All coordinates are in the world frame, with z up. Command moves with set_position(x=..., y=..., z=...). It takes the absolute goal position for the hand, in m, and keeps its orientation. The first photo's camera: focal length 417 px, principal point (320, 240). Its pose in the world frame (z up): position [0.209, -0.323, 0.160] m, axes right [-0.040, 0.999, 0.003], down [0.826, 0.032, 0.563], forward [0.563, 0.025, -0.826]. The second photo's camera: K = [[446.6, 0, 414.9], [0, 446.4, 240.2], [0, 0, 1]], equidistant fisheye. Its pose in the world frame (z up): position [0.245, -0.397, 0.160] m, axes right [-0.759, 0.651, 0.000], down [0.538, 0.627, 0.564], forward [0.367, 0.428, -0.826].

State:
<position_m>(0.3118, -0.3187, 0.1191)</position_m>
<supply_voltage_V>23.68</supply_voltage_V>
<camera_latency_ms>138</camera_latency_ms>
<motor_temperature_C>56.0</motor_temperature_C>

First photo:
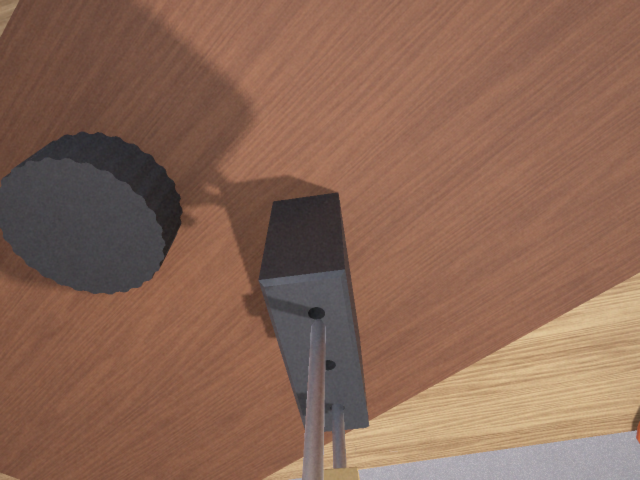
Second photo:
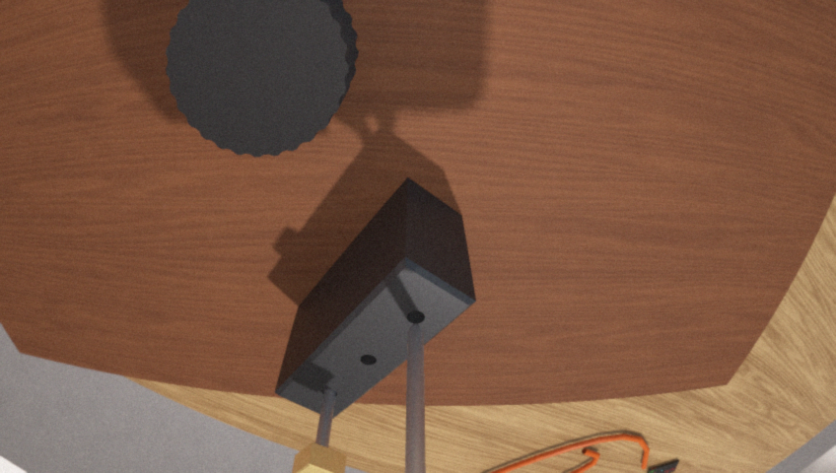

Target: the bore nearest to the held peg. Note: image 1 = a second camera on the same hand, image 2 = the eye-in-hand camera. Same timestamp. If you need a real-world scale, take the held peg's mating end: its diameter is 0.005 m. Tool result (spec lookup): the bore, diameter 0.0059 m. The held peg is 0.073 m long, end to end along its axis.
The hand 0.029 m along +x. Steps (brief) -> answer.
Now at (0.3118, -0.3187, 0.1191)
Move by (0.0290, 0.0000, 0.0000)
x: 0.3118 + 0.0290 = 0.3408
y: -0.3187 + 0.0000 = -0.3187
z: 0.1191 + 0.0000 = 0.1191
Answer: set_position(x=0.3408, y=-0.3187, z=0.1191)
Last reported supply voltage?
23.68 V
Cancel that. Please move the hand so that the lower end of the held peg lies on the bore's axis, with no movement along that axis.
set_position(x=0.3110, y=-0.3195, z=0.1191)
